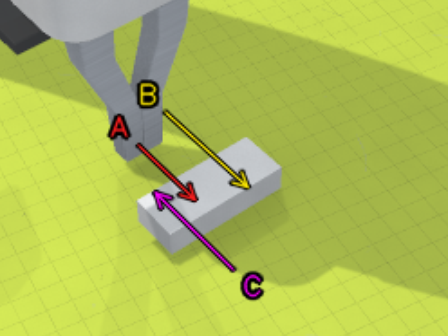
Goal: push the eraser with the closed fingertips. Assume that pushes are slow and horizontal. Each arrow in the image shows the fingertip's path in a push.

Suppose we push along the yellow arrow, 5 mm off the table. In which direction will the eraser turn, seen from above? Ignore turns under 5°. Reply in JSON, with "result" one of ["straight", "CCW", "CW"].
{"result": "CW"}
